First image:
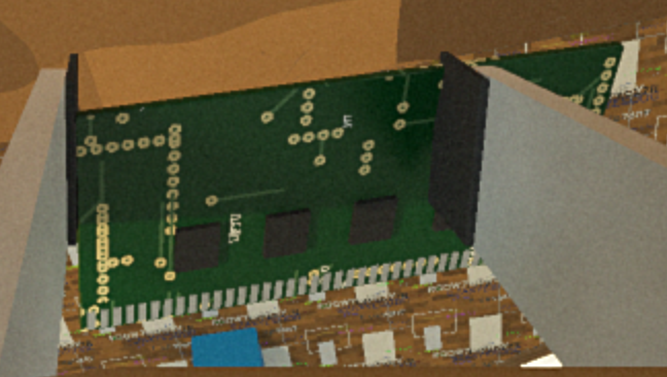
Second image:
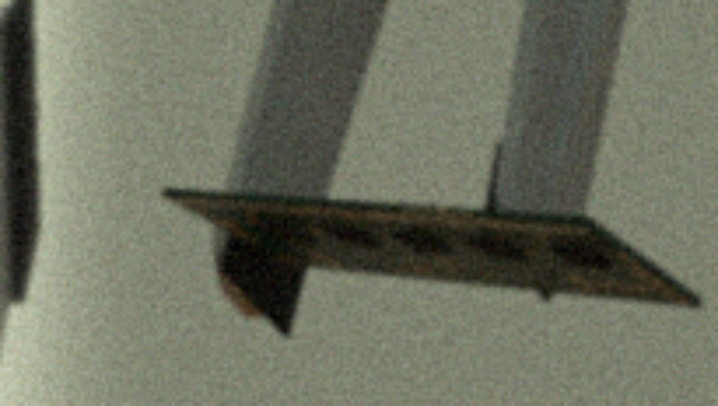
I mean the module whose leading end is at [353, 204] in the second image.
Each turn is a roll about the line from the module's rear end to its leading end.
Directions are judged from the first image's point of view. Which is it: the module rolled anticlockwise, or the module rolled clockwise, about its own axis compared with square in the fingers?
anticlockwise
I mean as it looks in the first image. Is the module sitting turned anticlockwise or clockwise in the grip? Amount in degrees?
13.2° anticlockwise
